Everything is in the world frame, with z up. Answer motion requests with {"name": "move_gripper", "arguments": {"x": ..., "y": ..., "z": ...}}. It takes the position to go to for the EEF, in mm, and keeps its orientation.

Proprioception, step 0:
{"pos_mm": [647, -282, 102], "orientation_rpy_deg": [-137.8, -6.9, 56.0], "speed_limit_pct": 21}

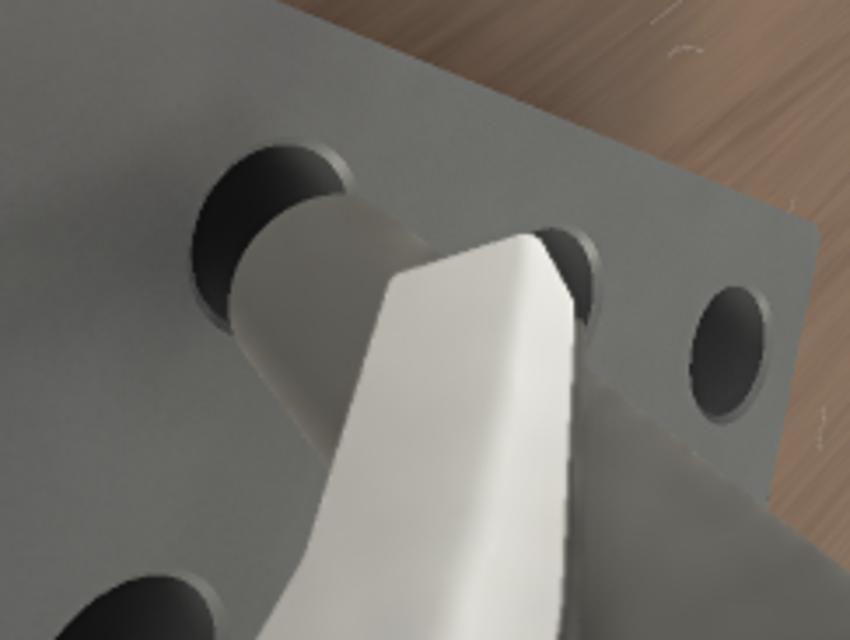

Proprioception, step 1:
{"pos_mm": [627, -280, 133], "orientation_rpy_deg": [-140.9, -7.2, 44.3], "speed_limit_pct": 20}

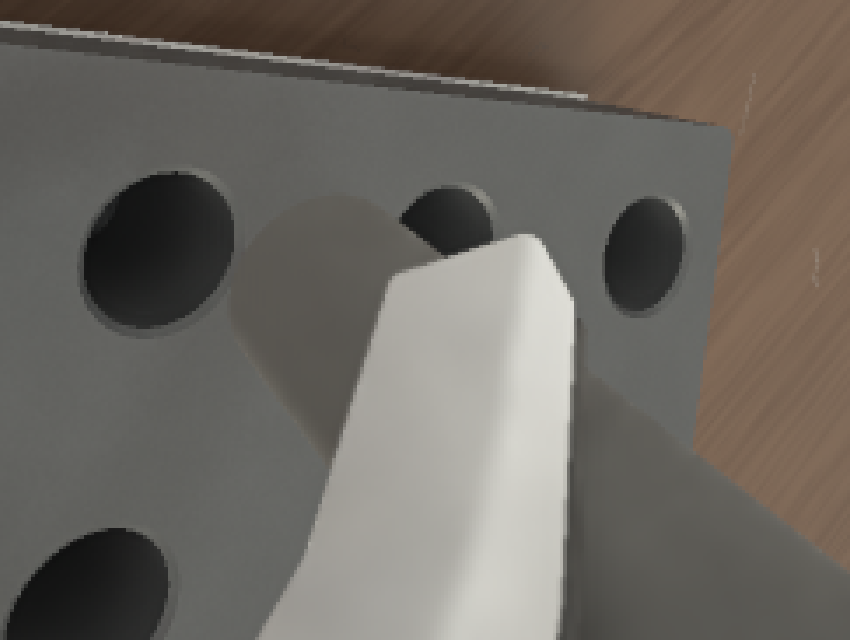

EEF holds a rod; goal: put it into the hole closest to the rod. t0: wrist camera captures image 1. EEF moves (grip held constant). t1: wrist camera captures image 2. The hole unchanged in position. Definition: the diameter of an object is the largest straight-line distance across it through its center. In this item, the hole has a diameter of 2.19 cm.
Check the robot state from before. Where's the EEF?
[627, -280, 133]
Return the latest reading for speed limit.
20%
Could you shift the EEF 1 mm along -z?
{"name": "move_gripper", "arguments": {"x": 627, "y": -280, "z": 132}}
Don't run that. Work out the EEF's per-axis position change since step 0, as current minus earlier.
[-20, 2, 31]
